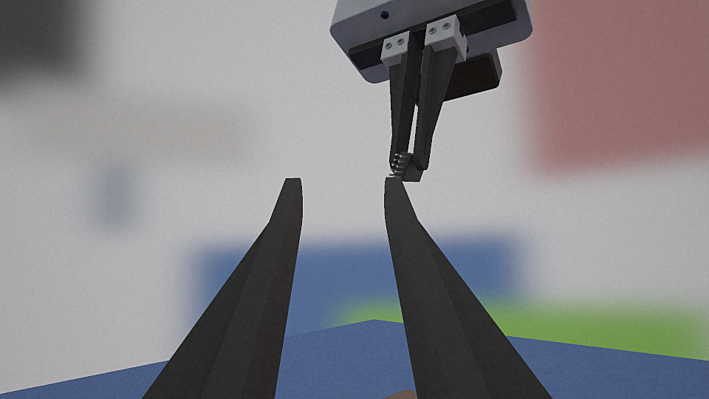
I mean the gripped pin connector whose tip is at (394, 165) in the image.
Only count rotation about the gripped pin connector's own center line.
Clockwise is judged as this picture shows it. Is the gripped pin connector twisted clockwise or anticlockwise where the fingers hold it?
Clockwise
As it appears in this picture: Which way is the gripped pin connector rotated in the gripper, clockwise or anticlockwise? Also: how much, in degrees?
Clockwise, 27°
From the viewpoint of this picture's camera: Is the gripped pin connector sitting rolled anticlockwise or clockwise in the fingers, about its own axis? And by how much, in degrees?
Clockwise, 27°
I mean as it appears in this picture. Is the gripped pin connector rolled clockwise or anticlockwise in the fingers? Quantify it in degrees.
Clockwise, 27°
